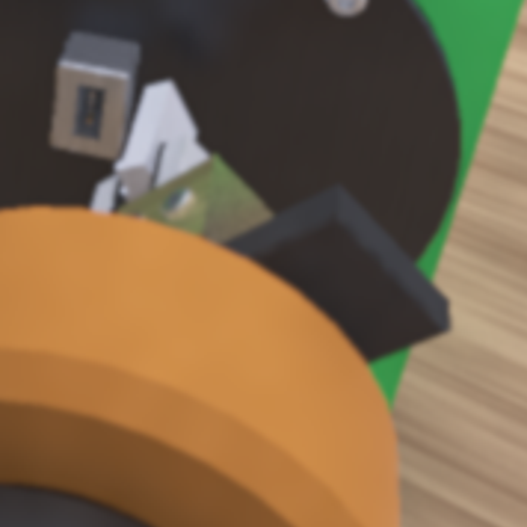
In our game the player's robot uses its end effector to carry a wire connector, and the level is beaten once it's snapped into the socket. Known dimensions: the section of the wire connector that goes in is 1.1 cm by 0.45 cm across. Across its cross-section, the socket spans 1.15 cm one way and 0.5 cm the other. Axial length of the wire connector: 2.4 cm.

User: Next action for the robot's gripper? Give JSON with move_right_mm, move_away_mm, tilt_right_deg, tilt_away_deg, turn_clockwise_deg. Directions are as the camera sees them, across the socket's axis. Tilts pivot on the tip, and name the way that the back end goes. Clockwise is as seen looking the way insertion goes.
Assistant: {"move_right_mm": -13.5, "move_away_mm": 6.3, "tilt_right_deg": 1, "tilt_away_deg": -1, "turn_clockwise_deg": 31}
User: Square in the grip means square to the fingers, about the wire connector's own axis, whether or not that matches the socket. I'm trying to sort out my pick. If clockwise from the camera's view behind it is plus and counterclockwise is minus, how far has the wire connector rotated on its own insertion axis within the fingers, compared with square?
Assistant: 17°
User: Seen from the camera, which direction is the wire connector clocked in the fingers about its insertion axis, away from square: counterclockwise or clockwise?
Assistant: clockwise
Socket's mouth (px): x=89, y=112
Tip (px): x=171, y=108
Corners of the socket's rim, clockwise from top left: x=77, y=83, x=106, y=89, x=99, y=141, x=72, y=135
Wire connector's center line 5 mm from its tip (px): x=166, y=125
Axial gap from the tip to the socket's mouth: 0 mm
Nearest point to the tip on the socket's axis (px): x=88, y=113
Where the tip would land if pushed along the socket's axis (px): x=172, y=107
